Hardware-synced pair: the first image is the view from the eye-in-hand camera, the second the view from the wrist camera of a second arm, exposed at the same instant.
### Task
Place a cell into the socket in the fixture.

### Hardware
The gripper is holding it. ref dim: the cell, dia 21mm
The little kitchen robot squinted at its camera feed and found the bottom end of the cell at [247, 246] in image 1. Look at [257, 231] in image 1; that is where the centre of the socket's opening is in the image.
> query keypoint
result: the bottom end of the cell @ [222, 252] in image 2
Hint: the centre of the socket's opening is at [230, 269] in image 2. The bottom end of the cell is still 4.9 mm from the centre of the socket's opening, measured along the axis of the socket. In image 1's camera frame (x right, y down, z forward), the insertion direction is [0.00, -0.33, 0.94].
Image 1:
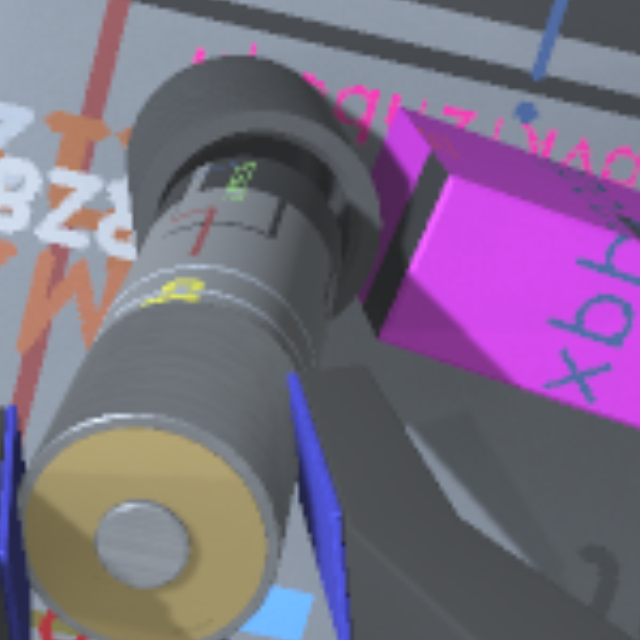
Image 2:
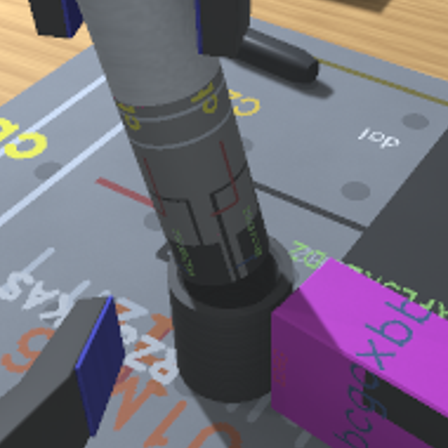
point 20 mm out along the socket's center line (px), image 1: [276, 288]
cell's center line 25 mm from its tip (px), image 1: [218, 327]
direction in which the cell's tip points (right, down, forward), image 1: [0.21, -0.35, 0.91]
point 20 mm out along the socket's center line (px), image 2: [227, 201]
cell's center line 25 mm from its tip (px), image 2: [193, 161]
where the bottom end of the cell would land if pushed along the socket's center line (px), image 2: [223, 268]
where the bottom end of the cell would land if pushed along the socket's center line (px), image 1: [243, 233]
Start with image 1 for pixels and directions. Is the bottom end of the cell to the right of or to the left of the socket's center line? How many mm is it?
2 mm left
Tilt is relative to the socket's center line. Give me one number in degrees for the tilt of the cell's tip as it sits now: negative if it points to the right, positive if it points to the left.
-12°
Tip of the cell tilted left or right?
Right
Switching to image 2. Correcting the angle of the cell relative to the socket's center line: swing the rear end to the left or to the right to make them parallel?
right
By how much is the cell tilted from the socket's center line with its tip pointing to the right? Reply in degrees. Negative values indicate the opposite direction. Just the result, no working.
+12
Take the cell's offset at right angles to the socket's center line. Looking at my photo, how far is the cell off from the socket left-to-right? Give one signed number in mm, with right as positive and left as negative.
-2 mm
